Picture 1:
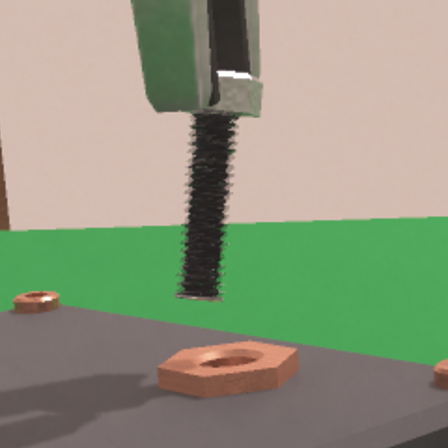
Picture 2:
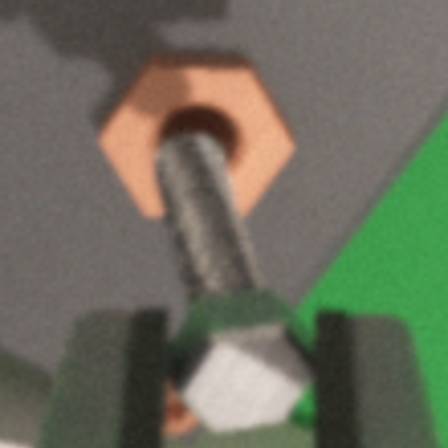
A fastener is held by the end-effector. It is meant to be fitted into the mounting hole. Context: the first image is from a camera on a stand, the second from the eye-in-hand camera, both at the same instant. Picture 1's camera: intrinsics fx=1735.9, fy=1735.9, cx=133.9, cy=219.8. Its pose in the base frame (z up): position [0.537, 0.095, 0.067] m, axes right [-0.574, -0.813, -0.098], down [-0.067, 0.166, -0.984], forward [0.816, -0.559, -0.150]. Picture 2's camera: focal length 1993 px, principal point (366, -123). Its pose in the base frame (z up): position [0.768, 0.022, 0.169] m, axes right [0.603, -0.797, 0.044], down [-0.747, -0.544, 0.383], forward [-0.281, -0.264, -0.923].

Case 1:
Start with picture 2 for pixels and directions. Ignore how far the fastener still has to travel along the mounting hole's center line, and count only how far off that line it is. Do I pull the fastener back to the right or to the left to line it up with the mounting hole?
right
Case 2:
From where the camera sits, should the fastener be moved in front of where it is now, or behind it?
behind
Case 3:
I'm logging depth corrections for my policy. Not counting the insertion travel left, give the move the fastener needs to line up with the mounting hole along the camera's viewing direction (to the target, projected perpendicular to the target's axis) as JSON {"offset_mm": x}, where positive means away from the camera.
{"offset_mm": 2.6}
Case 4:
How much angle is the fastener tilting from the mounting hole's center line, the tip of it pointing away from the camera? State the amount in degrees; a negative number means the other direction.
-6
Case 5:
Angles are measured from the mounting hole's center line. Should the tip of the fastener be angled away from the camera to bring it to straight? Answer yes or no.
yes
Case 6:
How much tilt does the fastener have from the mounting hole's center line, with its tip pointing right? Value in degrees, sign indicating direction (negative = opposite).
-12
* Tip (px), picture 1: (199, 299)
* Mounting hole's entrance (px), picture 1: (227, 358)
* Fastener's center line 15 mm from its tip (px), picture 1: (210, 169)
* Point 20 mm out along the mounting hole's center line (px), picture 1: (212, 187)
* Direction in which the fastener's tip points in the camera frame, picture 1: [-0.09, 1.00, 0.00]
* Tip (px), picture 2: (186, 160)
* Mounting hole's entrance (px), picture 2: (196, 144)
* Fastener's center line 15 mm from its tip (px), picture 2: (220, 281)
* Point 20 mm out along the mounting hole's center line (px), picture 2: (187, 277)
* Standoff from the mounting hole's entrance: 7.2 mm
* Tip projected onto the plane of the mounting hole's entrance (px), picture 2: (190, 117)
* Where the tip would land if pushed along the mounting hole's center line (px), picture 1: (204, 359)
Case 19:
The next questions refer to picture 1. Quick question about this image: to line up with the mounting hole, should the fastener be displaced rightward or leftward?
It should be displaced rightward.
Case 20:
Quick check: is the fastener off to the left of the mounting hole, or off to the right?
It's off to the left.
